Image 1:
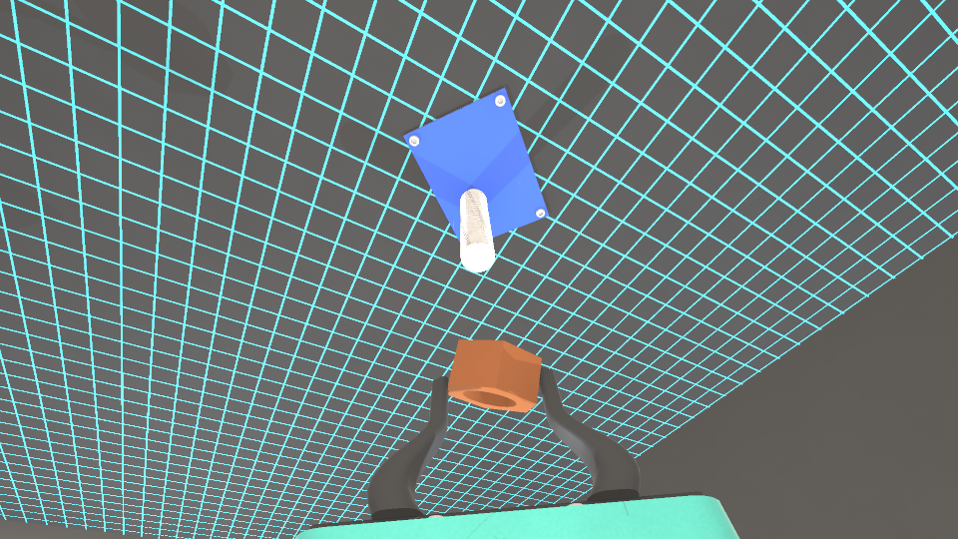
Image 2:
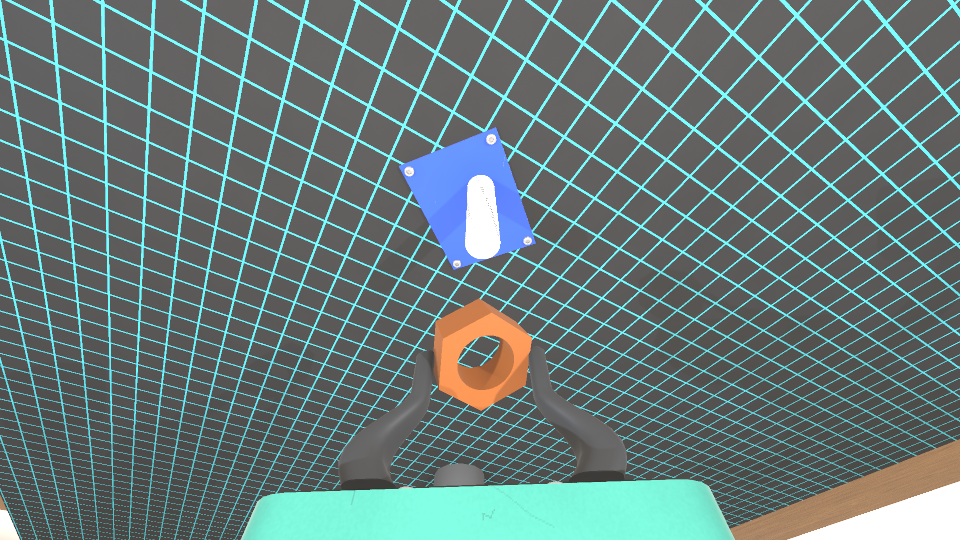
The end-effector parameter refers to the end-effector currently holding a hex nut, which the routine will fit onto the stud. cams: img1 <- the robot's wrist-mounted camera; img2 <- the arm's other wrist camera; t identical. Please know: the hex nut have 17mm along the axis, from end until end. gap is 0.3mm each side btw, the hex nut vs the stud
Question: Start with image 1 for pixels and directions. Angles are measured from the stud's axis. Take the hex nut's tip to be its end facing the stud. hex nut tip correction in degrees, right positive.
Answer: -15
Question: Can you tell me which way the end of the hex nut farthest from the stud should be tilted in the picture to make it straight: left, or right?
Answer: Right
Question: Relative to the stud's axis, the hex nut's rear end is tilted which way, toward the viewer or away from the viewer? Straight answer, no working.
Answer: Away
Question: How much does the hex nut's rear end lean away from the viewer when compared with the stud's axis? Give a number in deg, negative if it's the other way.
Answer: +23
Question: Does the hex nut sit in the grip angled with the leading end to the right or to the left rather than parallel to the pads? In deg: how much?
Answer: Right, 15 degrees
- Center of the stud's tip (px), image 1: (477, 258)
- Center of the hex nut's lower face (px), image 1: (497, 355)
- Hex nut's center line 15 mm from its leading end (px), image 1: (490, 393)
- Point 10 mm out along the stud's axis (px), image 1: (478, 268)
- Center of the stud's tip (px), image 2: (482, 245)
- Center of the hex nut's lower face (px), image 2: (474, 343)
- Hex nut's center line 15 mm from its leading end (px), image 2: (484, 360)
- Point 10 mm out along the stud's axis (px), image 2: (483, 255)
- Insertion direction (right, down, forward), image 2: [-0.01, -0.59, 0.81]
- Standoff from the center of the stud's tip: 72 mm
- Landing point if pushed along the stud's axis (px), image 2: (474, 245)
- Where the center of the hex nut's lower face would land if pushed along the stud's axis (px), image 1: (486, 258)
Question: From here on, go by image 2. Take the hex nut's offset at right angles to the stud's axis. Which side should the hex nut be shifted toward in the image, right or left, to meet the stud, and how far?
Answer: Right, 5 mm
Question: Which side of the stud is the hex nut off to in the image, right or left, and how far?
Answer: Left, 5 mm
